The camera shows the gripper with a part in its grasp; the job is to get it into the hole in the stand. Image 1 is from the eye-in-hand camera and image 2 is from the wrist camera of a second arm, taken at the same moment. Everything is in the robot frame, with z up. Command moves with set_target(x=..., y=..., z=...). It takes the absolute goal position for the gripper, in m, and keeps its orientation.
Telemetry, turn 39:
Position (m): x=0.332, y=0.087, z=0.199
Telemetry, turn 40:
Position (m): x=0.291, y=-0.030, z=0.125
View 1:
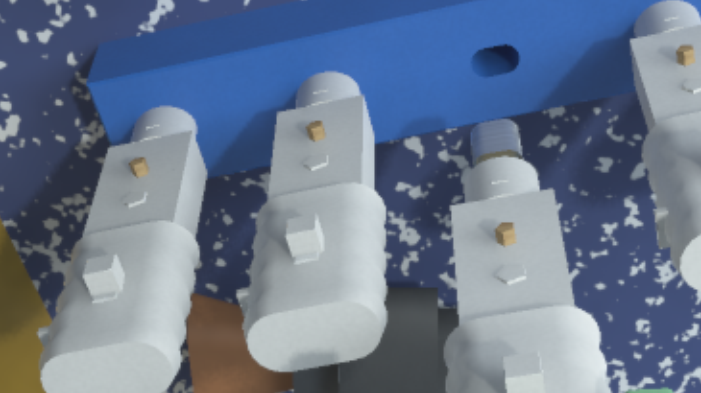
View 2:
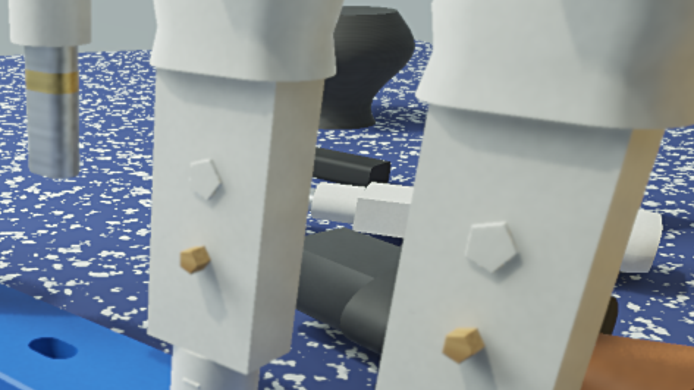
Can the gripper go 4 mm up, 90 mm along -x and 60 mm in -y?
set_target(x=0.201, y=-0.090, z=0.129)

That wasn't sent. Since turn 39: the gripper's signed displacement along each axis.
x=-0.041, y=-0.117, z=-0.074
